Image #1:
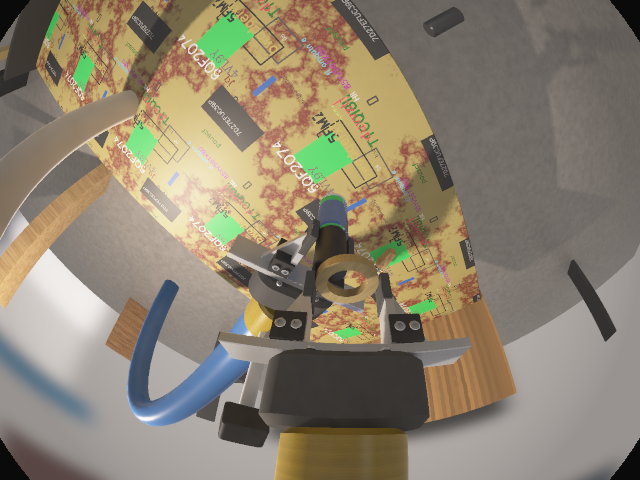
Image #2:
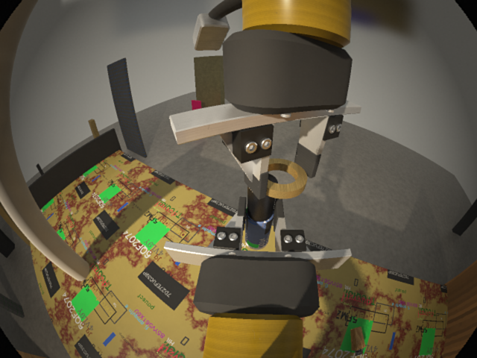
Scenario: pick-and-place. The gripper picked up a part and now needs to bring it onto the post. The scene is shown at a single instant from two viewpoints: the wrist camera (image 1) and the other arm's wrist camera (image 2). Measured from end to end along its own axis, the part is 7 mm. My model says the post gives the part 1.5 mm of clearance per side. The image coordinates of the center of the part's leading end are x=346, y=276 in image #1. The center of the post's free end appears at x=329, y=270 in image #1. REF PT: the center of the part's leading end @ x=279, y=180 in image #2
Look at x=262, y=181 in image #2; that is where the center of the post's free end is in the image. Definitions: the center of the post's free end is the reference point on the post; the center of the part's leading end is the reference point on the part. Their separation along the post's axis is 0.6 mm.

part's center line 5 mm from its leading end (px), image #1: x=347, y=282
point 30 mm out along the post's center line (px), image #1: x=327, y=309
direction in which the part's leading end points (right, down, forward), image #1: [0.05, -0.61, 0.79]
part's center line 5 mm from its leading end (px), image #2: x=280, y=174
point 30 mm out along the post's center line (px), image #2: x=265, y=145
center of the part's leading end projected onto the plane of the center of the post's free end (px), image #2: x=279, y=180
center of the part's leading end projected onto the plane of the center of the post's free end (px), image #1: x=346, y=275
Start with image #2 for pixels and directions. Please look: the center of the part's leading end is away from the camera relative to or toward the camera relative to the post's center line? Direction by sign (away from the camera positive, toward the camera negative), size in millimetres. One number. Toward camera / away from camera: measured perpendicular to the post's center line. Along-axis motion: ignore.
3
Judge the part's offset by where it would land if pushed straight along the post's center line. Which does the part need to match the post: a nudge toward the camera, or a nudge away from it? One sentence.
It needs a nudge toward the camera.
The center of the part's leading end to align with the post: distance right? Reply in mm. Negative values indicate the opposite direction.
-12
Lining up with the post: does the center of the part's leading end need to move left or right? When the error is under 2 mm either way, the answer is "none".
left
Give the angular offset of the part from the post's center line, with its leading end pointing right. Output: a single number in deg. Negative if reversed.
-1
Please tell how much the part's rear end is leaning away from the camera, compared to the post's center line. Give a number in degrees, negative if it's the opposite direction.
1
